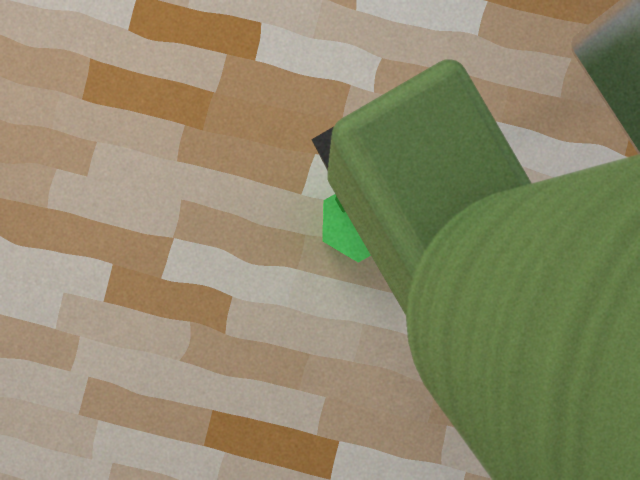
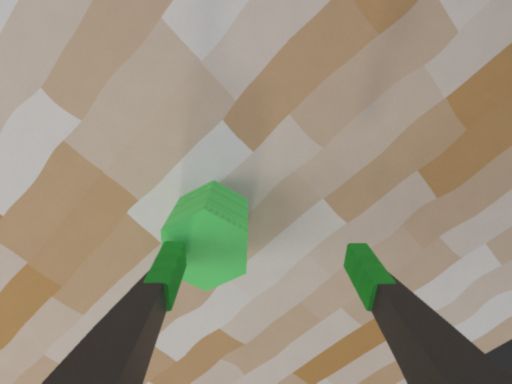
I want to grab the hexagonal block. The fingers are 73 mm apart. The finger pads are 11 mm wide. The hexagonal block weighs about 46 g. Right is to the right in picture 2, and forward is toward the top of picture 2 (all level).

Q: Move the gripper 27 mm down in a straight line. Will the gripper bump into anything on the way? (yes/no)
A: yes
